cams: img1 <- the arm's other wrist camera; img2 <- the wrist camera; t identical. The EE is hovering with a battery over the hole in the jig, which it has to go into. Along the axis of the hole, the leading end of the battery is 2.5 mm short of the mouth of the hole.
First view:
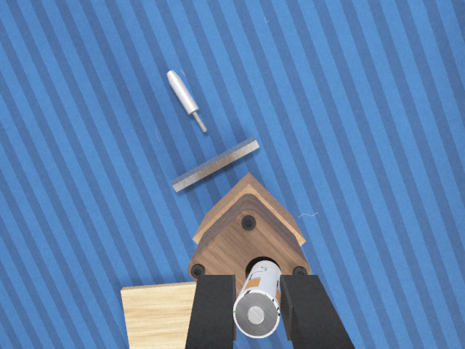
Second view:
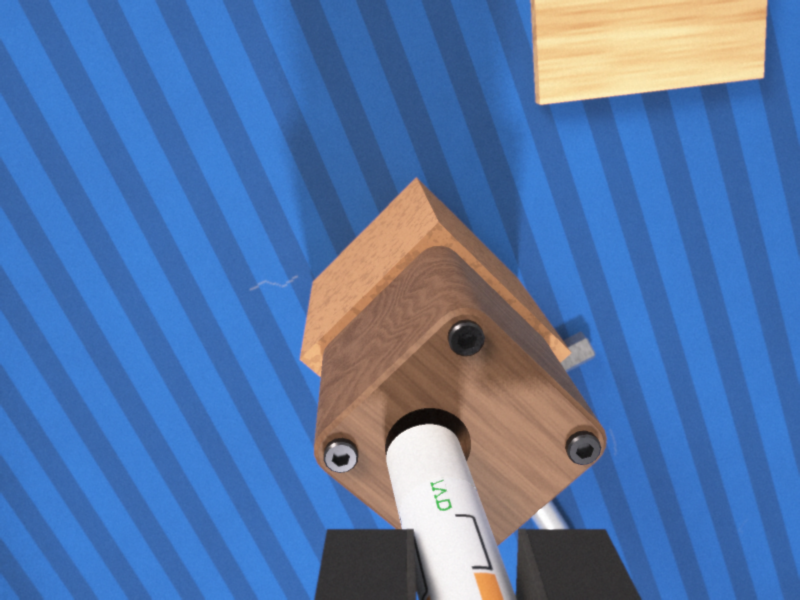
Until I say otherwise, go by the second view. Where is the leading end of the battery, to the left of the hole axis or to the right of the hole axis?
Left
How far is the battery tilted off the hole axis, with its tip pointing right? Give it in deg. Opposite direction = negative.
-5
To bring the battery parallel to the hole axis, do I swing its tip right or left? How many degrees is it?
Right, 5°
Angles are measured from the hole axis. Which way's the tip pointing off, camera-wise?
Toward the camera.
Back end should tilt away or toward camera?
toward
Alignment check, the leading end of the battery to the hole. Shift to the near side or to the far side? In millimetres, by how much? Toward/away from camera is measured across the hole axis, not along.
0 mm
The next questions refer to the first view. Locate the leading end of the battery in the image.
[265, 276]
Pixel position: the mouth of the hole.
[263, 273]
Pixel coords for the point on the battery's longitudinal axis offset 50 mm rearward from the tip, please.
[256, 314]
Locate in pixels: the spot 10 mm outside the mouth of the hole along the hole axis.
[264, 283]
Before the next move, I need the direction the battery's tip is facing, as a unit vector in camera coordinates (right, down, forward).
[0.17, 0.08, 0.98]
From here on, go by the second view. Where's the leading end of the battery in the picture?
[423, 452]
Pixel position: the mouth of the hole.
[428, 446]
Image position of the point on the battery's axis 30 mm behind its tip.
[461, 581]
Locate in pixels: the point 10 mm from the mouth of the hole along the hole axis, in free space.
[433, 474]
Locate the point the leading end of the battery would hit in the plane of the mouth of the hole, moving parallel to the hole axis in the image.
[422, 446]
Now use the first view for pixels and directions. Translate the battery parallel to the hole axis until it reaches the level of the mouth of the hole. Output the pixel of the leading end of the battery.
[265, 274]
